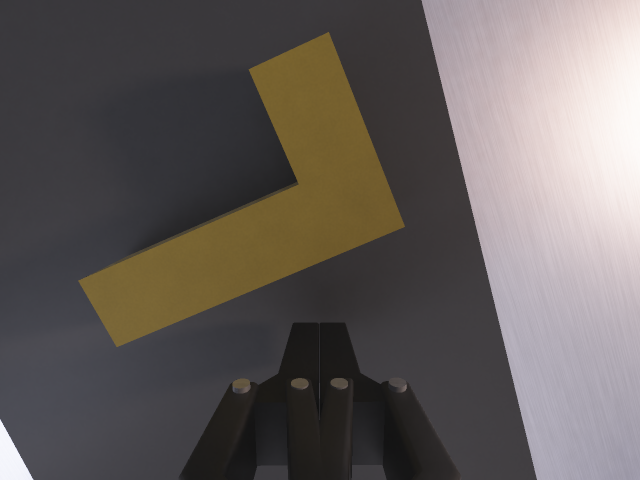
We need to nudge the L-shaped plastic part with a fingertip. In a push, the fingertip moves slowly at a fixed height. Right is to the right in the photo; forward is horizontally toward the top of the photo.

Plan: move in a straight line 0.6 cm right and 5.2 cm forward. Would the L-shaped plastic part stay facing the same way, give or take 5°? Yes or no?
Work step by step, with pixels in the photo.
The push goes from (319, 345) to (335, 207).
In the photo, it goes mostly up.
The center of mass is at (264, 212).
The push's line passes right of the center of mass.
Pushing up, right of the center of mass, turns it counterclockwise.
Answer: No
